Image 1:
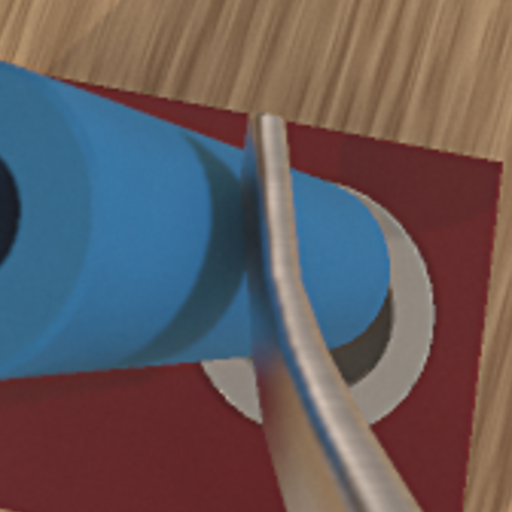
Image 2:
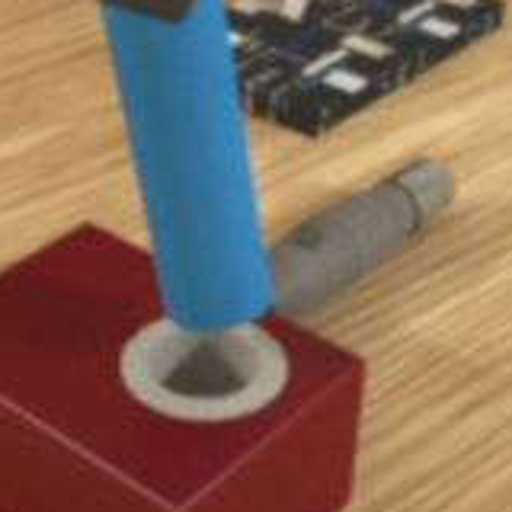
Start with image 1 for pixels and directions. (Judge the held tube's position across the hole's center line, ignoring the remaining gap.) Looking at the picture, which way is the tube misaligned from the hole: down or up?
Up
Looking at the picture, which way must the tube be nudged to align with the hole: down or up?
Down
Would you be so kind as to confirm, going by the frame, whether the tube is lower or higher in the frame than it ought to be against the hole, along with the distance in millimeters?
Higher, 5.3 mm
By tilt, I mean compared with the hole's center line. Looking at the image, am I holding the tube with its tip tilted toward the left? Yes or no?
No
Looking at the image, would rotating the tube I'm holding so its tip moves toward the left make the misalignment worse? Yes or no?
No
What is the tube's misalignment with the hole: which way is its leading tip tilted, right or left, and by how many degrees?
Right, 11.7 degrees
